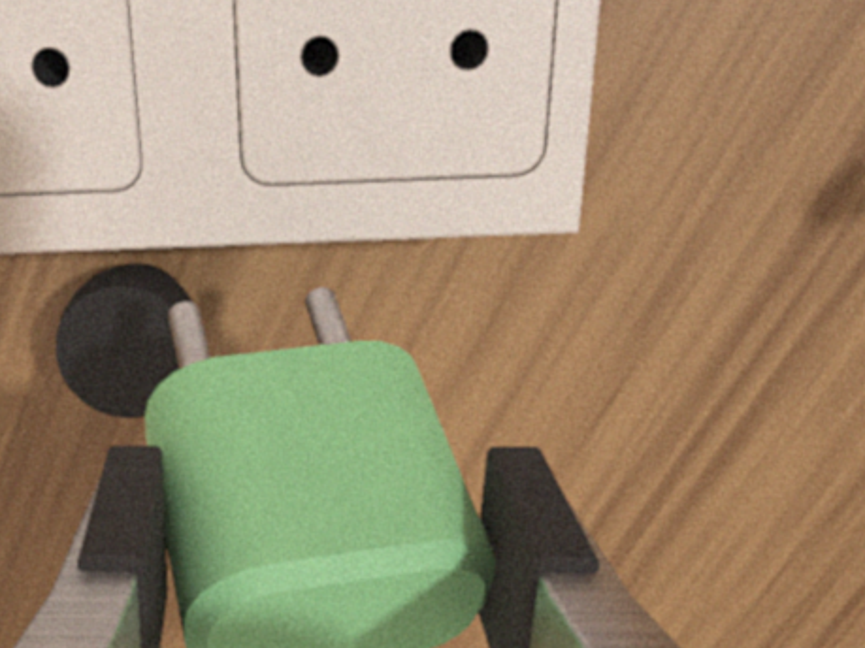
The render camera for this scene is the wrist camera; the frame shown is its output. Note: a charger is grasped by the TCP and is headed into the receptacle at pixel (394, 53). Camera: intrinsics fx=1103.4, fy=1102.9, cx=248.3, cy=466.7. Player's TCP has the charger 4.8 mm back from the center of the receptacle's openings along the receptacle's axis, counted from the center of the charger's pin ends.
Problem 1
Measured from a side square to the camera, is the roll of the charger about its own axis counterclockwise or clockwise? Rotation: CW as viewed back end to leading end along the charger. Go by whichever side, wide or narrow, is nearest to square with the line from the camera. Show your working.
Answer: Across its leading end, its midline runs from (168, 313) to (333, 295)
Square to the camera, that would run from (171, 328) to (333, 280)
So it's rolled about 14° clockwise
=> clockwise
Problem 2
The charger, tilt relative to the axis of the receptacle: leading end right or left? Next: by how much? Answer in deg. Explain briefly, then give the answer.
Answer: Leading end at (251, 304)
50 mm back along its center line: (342, 611)
If it were straight, that would be at (243, 470)
The difference has a component of 103.8 px right
At about 9.7 px/mm, that's 103.8 / 9.7 = 10.7 mm
Its back end leans asin(10.7 / 50) = 12° that way, so its leading end points left
=> 12° left
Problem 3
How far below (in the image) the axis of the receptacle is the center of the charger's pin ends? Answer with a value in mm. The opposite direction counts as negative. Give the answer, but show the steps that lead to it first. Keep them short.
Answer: Leading end at (251, 304), receptacle at (394, 53)
Gap along the axis ≈ 4.8 mm
Pushed straight in, it lands at (252, 293)
Its miss has a component of 240.6 px toward the bottom of the picture
Scale that way ≈ 7.51 px/mm
Offset = 240.6 / 7.51 = 32.0 mm
=> 32.0
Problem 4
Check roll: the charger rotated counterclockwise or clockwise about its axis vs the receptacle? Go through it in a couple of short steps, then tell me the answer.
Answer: Across its leading end, its midline runs from (168, 313) to (333, 295)
Matched to the receptacle, that would run from (168, 316) to (333, 293)
So it's rolled about 2° clockwise
=> clockwise
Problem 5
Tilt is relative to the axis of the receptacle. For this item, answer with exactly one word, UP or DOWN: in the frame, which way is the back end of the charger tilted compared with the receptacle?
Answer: DOWN
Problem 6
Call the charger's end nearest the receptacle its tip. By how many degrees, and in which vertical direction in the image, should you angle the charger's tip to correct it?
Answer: 24° down
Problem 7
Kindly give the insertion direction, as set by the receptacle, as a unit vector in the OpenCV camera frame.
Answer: [0.02, -0.45, 0.89]
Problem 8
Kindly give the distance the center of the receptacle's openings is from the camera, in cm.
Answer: 15.2 cm
